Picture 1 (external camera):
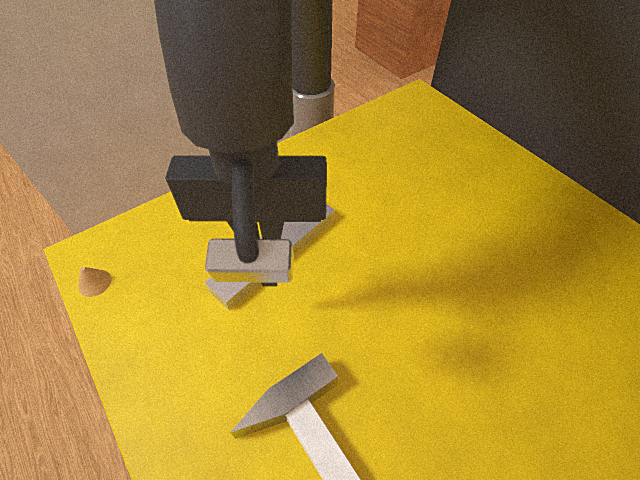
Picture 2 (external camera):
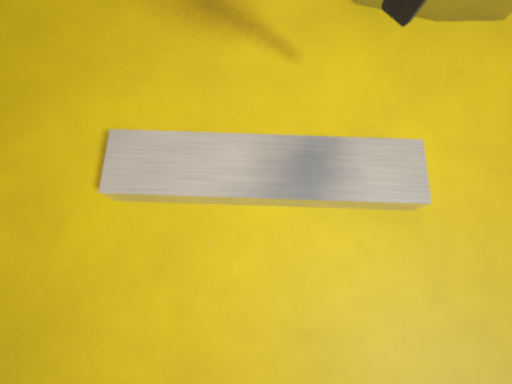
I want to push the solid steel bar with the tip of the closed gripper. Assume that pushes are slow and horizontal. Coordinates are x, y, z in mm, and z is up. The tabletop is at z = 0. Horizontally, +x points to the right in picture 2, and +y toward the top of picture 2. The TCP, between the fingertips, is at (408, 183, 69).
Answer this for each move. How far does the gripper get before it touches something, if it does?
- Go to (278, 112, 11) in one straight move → About 130 mm
